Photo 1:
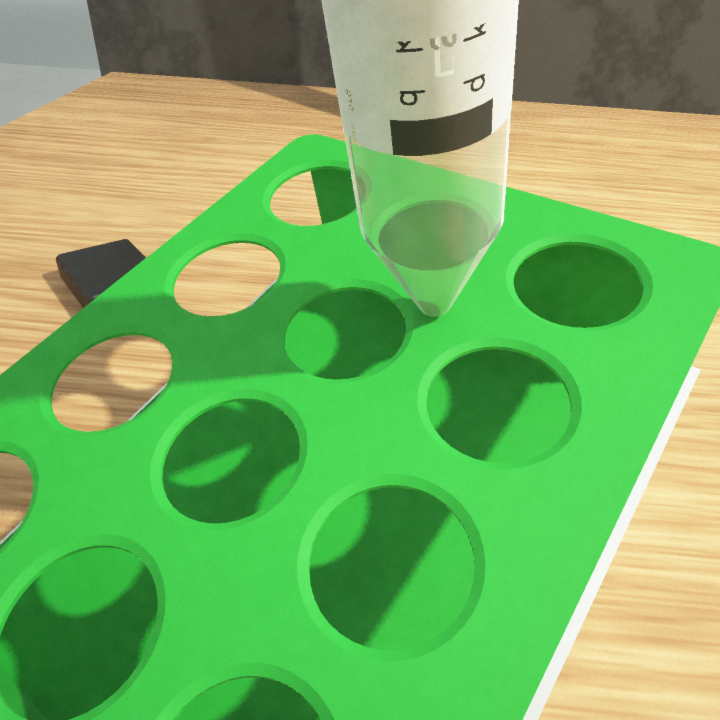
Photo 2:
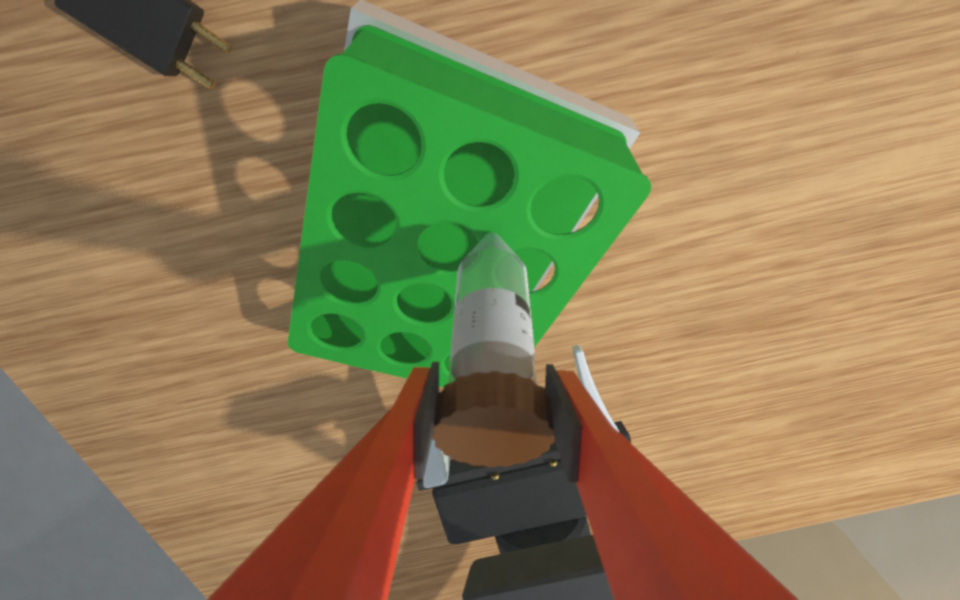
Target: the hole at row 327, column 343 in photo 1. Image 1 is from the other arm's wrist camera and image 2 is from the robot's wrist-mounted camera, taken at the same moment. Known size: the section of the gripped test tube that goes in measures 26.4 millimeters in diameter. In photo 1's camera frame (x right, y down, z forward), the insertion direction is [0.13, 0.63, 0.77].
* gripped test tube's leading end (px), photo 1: (435, 305)
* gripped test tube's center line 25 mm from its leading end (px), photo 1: (430, 210)
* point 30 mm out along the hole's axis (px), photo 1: (319, 215)
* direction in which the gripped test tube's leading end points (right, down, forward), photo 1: [0.13, 0.62, 0.77]
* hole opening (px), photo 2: (448, 249)
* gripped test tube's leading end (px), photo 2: (491, 239)
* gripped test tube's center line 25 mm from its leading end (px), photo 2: (492, 278)
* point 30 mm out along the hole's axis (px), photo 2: (442, 296)
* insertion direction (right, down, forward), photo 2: [0.02, -0.68, 0.73]
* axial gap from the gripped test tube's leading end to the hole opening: 2.0 mm
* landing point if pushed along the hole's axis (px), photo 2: (491, 236)
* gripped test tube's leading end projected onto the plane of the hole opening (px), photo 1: (435, 311)

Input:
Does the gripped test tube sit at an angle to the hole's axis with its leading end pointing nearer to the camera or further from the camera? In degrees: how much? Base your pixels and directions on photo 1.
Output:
0°

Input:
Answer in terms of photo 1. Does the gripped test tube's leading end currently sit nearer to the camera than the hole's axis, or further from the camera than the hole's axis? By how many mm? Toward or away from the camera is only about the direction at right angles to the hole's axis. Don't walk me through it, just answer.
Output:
1.0 mm further

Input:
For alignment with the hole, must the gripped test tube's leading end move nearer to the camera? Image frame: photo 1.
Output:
yes

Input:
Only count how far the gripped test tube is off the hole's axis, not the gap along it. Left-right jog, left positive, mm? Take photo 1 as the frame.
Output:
20.2 mm

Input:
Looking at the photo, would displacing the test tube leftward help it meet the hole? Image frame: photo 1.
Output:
Yes

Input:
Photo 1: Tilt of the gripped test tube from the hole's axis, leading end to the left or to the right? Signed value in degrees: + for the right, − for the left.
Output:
0

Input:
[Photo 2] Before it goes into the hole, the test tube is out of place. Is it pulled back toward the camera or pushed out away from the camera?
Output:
Pulled back
